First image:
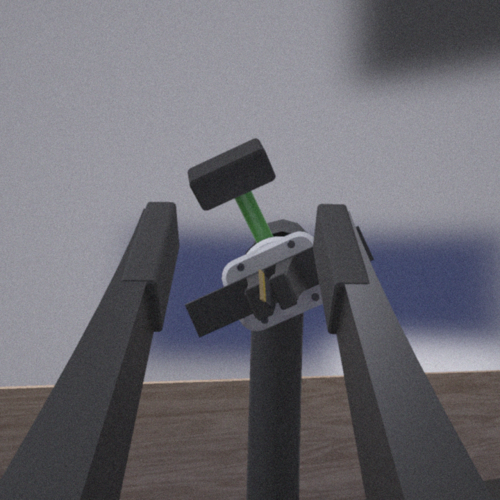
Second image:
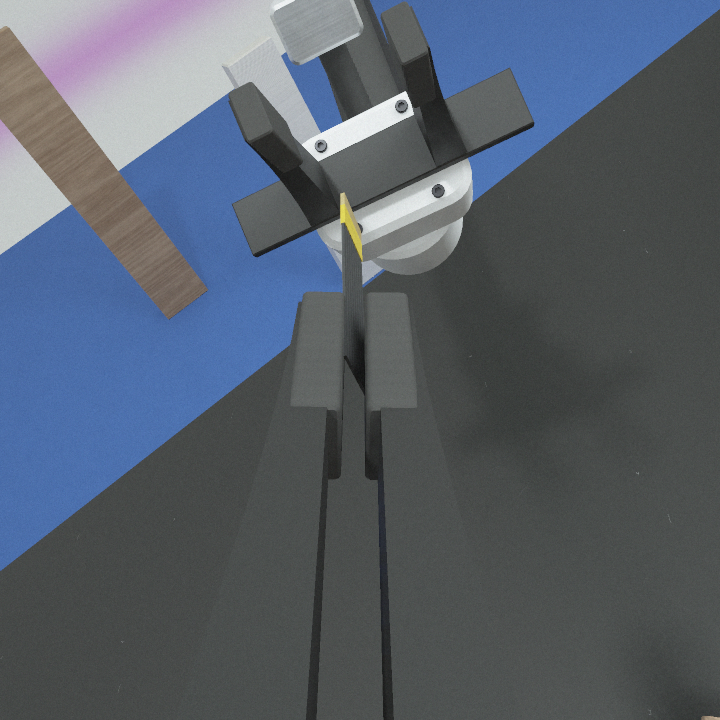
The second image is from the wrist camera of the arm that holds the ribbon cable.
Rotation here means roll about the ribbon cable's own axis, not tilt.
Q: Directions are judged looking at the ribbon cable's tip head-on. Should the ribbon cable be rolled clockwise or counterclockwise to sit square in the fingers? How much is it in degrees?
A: 20° counterclockwise

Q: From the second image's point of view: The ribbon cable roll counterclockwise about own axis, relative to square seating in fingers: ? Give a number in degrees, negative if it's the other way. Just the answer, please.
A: 20

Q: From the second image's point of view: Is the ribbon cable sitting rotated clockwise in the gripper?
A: no

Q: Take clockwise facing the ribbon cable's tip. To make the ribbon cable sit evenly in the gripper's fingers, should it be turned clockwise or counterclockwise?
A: counterclockwise
